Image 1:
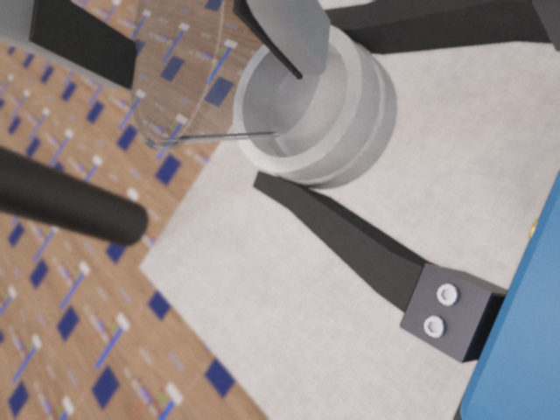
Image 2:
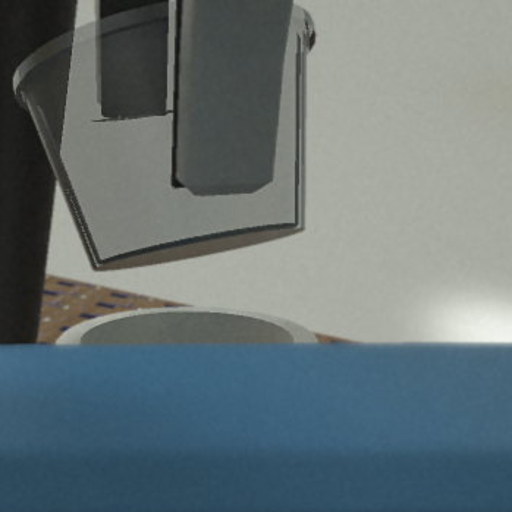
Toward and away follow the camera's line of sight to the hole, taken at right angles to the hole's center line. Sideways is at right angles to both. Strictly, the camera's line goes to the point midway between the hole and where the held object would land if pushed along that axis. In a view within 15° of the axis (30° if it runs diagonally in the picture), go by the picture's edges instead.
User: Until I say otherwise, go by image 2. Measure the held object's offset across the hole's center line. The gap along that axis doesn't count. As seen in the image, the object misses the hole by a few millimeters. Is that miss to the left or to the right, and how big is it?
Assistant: To the right, 2 mm
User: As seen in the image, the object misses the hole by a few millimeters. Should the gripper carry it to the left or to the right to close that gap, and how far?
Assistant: To the left, 2 mm
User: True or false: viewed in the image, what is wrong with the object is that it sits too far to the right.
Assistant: True
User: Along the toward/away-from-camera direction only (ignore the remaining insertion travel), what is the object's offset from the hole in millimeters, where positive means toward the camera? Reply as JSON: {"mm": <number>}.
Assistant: {"mm": 7}
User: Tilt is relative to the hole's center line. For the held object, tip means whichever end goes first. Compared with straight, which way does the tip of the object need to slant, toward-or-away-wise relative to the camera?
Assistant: Away from the camera
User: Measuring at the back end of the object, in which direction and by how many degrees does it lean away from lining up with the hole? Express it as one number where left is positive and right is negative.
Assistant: +10°
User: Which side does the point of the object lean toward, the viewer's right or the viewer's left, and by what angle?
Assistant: The viewer's right, 10°
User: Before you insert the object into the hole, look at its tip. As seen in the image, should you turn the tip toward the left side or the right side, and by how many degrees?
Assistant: The left side, 10 degrees
